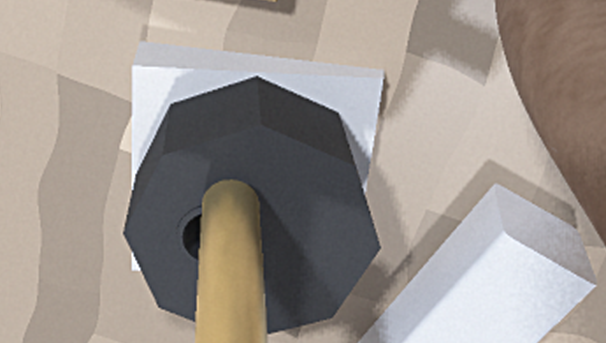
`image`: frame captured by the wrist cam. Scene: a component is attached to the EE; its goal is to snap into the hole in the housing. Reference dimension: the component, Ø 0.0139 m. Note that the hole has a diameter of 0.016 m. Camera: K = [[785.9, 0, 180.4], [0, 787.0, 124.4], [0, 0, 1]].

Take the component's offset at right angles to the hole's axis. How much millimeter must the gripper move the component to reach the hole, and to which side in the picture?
4.2 mm to the left
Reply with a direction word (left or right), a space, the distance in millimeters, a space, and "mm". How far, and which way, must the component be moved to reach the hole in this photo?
left 4.2 mm
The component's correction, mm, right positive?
-4.2 mm
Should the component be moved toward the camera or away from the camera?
away from the camera
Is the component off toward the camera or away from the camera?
toward the camera
